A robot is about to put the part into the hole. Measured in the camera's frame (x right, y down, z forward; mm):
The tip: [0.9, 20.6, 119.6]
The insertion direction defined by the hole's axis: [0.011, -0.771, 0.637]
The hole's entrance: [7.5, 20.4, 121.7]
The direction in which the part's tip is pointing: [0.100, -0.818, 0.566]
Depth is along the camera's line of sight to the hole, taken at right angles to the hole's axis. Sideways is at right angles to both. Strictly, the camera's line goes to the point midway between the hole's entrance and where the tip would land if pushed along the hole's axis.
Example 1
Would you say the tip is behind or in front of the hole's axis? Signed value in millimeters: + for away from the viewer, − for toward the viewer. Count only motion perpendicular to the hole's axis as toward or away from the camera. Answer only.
-2
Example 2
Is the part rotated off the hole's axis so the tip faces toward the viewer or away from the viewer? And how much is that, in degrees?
toward, 5 deg
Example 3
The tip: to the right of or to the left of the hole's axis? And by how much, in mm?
left, 7 mm
